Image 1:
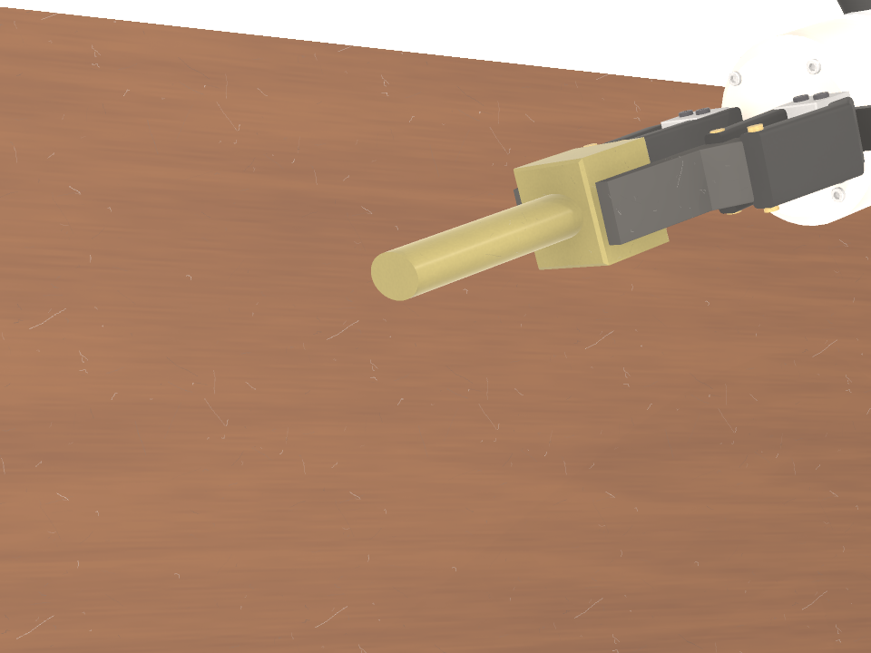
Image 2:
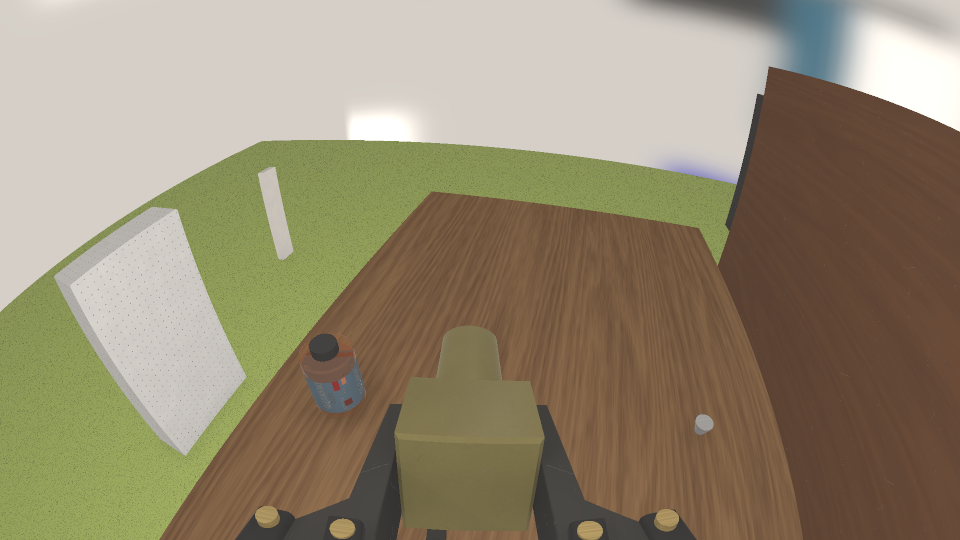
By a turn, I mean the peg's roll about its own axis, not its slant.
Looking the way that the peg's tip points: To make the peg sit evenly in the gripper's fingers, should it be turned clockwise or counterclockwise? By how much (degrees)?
2° counterclockwise
